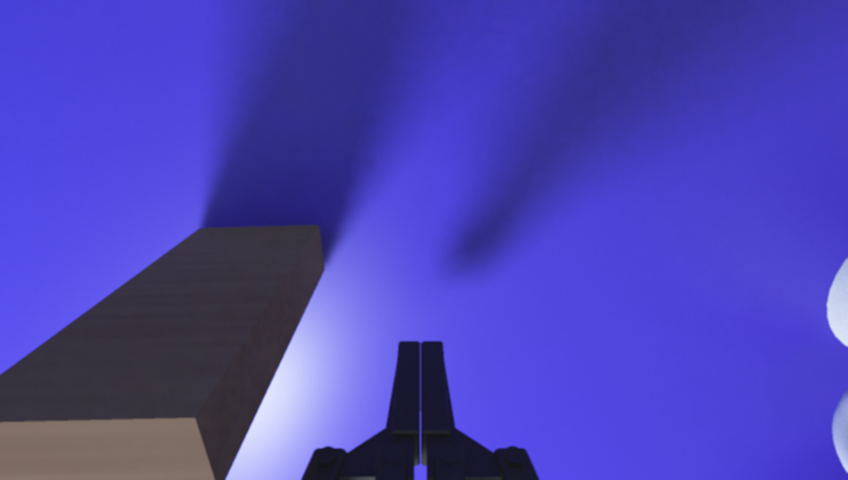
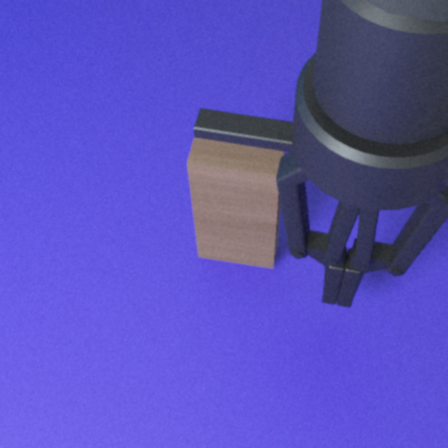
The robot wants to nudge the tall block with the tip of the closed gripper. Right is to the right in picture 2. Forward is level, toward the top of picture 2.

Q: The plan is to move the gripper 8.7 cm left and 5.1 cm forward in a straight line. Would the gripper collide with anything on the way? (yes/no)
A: yes
